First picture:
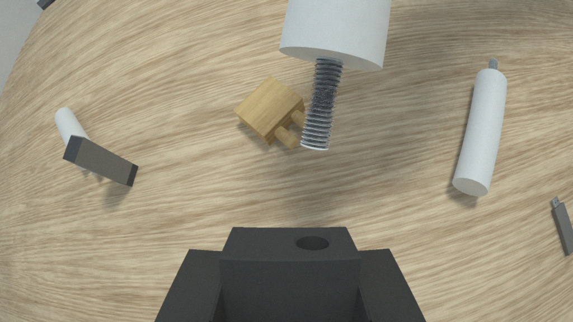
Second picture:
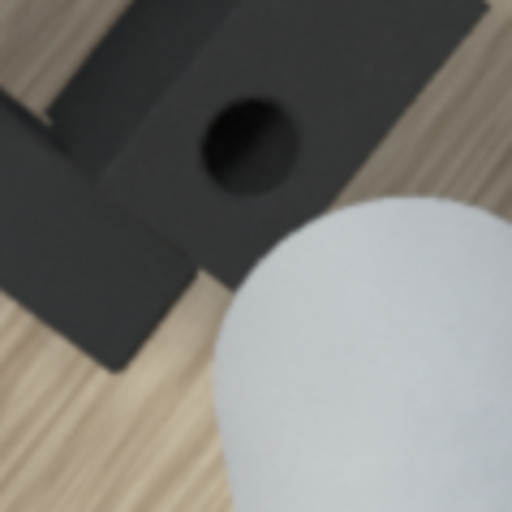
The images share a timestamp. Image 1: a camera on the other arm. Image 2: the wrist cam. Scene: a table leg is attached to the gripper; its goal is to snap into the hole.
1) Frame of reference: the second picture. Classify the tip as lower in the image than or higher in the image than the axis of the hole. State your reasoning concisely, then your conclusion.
Tip at (357, 249), hole at (253, 150)
Gap along the axis ≈ 26.4 mm
Pushed straight in, it lands at (275, 167)
Its miss has a component of 19.9 px toward the bottom of the picture
Scale that way ≈ 10.31 px/mm
Offset = 19.9 / 10.31 = 1.9 mm
Final answer: lower
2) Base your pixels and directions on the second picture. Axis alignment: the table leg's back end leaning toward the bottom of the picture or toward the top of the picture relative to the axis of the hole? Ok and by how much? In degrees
down, 4 degrees
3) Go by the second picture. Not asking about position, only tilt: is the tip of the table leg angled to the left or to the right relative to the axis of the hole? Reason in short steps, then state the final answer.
Tip at (357, 249)
30 mm back along its center line: (415, 413)
If it were straight, that would be at (484, 375)
The difference has a component of 69.3 px to the left
At about 13.78 px/mm, that's 69.3 / 13.78 = 5.0 mm
Its back end leans asin(5.0 / 30) = 10° that way, so its tip points to the right
Final answer: right
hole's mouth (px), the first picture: (312, 241)
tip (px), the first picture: (314, 147)
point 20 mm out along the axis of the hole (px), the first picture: (314, 173)
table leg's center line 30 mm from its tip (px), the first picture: (334, 37)
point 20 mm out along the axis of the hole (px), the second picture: (311, 208)
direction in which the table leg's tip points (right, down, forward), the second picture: [-0.29, -0.36, 0.89]
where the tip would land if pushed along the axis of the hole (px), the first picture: (311, 236)
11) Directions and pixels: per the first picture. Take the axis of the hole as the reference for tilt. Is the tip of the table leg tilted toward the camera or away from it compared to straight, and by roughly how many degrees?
Away from the camera, 3°
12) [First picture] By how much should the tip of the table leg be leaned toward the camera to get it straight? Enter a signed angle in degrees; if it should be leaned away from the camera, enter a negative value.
3°
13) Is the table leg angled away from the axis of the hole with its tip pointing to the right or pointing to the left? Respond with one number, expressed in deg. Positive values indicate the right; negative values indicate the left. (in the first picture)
-10
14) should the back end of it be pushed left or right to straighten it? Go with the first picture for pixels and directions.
left
